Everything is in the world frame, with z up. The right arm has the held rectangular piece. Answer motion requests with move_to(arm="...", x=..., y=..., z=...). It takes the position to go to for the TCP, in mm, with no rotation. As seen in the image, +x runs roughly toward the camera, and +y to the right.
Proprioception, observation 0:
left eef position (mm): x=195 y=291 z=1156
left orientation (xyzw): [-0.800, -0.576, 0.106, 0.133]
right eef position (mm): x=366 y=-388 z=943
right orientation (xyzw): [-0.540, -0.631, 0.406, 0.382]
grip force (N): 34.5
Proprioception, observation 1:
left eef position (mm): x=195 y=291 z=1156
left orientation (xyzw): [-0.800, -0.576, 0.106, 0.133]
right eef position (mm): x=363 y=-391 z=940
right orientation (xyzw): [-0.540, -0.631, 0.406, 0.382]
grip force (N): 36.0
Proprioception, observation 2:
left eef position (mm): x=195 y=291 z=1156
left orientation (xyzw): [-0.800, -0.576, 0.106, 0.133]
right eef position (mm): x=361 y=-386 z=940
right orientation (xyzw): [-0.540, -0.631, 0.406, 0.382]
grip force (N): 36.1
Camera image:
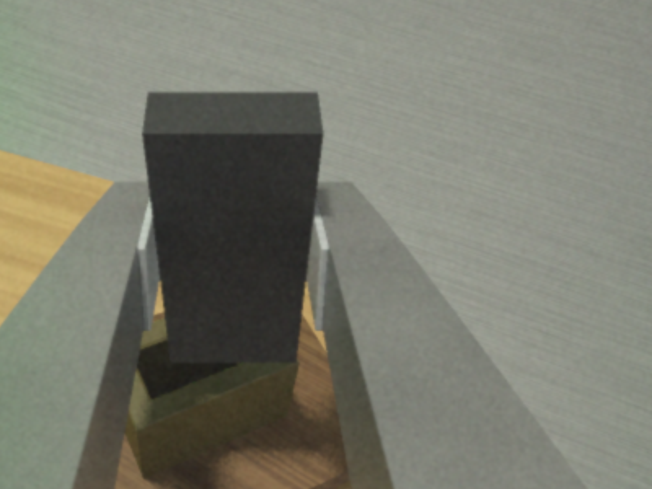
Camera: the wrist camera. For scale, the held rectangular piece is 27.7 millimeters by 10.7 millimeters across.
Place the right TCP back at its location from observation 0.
move_to(arm="right", x=366, y=-388, z=943)

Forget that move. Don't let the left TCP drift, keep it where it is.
move_to(arm="left", x=195, y=291, z=1156)

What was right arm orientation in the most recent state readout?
[-0.540, -0.631, 0.406, 0.382]
